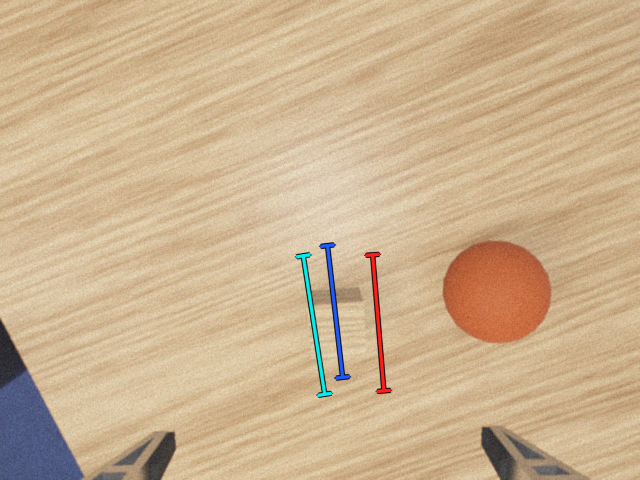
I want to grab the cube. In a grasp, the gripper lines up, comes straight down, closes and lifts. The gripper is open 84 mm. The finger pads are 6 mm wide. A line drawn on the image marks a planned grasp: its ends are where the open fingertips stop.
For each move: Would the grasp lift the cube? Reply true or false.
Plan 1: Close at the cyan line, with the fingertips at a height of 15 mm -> true
